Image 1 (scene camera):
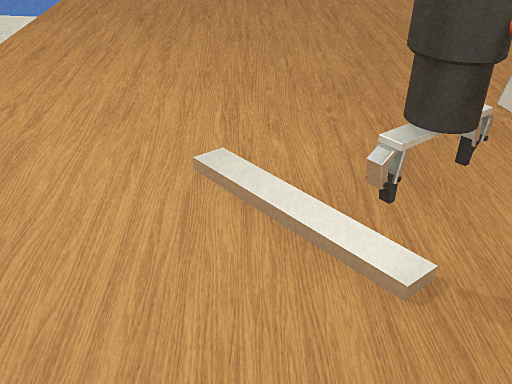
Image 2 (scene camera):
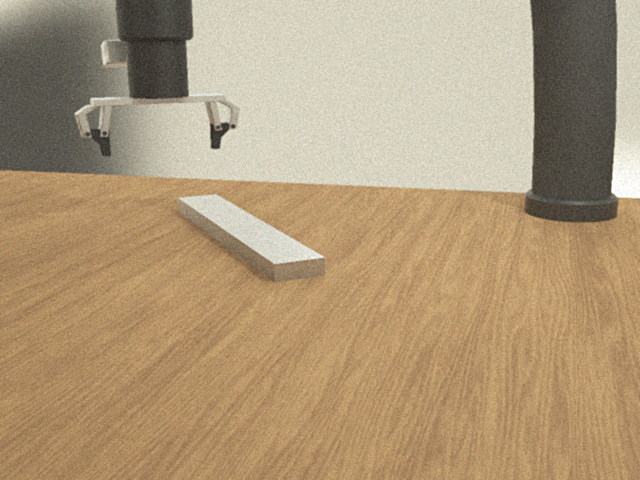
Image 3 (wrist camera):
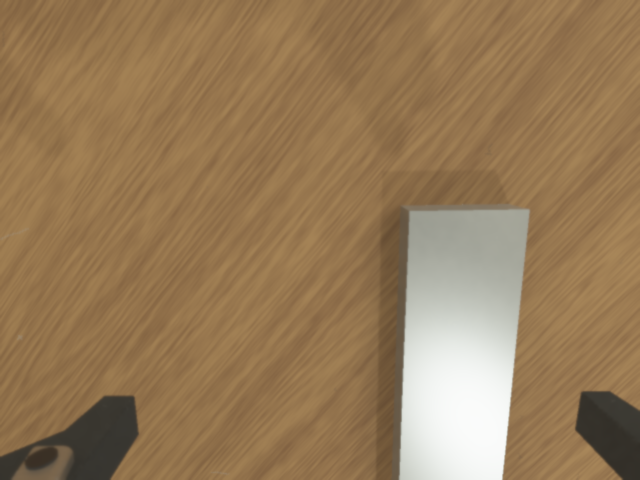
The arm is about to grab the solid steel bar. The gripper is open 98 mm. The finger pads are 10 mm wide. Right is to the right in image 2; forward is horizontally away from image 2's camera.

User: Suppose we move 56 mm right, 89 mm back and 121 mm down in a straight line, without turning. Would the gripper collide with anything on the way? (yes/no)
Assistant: yes
